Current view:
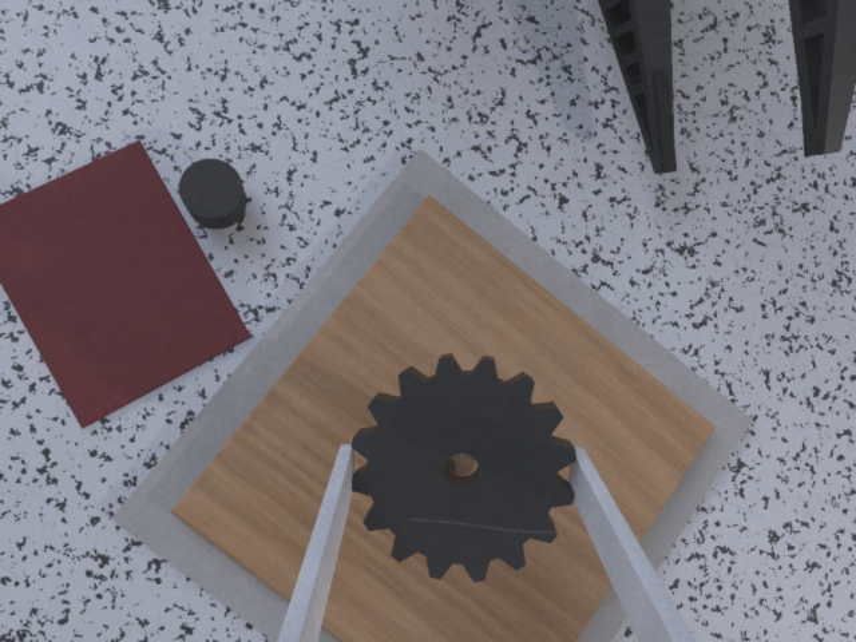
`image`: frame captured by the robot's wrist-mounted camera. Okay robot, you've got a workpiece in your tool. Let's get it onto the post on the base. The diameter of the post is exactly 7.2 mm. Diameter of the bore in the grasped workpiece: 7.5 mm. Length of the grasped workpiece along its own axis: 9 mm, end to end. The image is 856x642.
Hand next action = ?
Tilt the workpiece's tail end 14° to the right and 9° toward the top of the picture, pivoting on its leading end. Move the workpiece 2.0 mm to the right and 0.8 mm toward the bottom of the picture. Then slide it straight on.

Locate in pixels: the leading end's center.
[462, 460]

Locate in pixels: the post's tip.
[461, 460]

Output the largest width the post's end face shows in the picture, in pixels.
29 px

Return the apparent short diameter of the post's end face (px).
28 px

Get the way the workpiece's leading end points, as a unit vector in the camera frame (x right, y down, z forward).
[0.07, -0.04, 1.00]

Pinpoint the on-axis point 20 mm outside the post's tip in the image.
[480, 466]

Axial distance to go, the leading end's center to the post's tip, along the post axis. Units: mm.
Hard to tell when looking along the axis: probably 0 to 16 mm. A look from the side would help.

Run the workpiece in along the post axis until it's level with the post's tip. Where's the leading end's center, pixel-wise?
[453, 457]
